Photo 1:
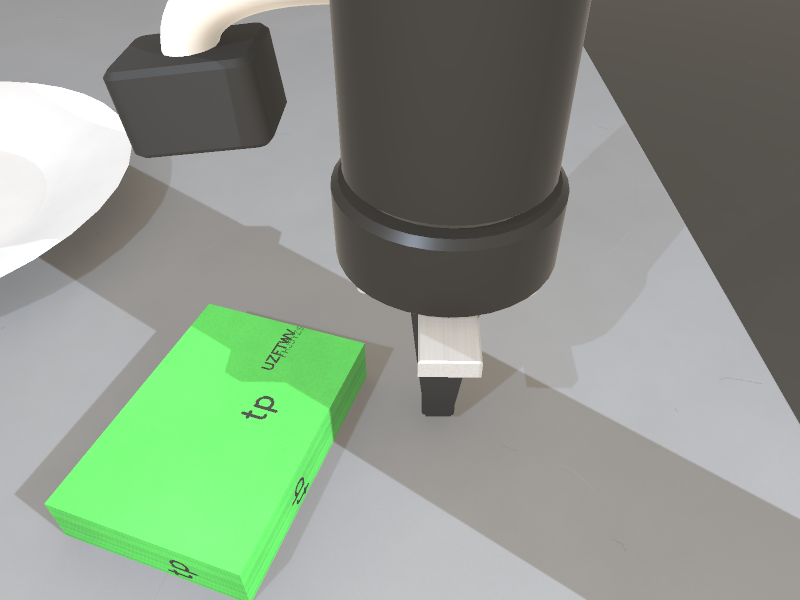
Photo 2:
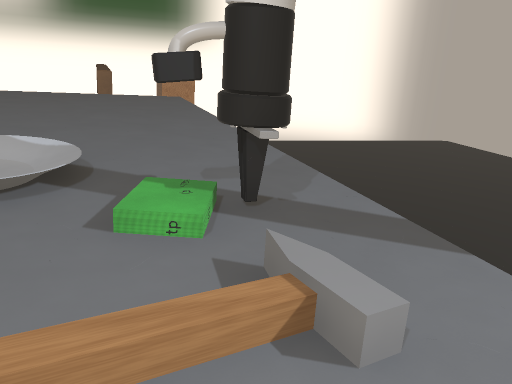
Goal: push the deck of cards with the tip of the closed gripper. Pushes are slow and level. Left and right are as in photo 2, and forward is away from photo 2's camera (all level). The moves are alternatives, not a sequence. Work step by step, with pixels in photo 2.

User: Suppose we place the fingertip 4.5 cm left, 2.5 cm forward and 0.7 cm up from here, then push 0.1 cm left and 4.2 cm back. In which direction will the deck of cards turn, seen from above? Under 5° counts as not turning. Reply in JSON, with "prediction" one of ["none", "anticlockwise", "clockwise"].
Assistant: Center of mass: (171, 204)
Path: (202, 181) to (196, 194)
Looking along the push, its line passes 1.7 cm left of the center of mass.
Pushing on the left turns it clockwise.
Answer: {"prediction": "clockwise"}

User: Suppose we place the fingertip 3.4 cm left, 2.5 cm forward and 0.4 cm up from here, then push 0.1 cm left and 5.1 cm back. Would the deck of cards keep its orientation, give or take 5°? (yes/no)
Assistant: Center of mass: (171, 204)
Path: (214, 185) to (207, 201)
Looking along the push, its line passes 2.9 cm left of the center of mass.
Pushing on the left turns it clockwise.
Answer: no
